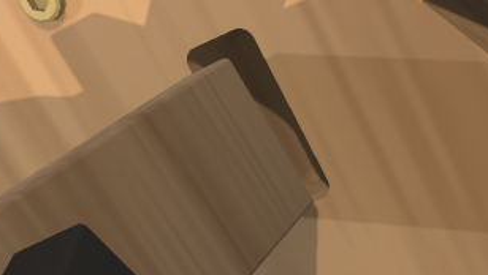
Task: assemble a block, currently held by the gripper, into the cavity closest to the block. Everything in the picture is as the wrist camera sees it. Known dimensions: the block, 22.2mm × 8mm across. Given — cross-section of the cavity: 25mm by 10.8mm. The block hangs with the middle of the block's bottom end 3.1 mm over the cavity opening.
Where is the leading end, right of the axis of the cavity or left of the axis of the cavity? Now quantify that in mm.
left, 0.5 mm

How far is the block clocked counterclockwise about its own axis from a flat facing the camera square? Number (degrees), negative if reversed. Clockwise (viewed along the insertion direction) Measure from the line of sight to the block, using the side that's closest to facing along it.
-13

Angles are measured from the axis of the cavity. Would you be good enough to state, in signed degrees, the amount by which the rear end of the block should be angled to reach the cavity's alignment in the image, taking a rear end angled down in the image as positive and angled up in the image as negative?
-2°

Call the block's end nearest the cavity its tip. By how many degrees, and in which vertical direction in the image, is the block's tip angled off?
2° up

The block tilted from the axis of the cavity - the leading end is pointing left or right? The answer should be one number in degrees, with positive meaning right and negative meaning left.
-2

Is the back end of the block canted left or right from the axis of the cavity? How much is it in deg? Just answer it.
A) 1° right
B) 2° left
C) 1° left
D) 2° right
D

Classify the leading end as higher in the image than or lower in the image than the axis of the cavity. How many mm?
lower, 1.8 mm

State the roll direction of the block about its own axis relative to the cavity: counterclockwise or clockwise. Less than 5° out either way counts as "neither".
neither
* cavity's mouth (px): [259, 124]
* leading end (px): [248, 143]
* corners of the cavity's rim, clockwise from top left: [181, 53], [246, 23], [334, 193], [271, 217]
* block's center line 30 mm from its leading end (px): [156, 223]
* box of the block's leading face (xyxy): [179, 56, 315, 223]
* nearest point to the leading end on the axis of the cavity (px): [250, 130]
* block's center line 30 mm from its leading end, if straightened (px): [143, 213]
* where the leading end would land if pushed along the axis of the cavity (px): [257, 137]
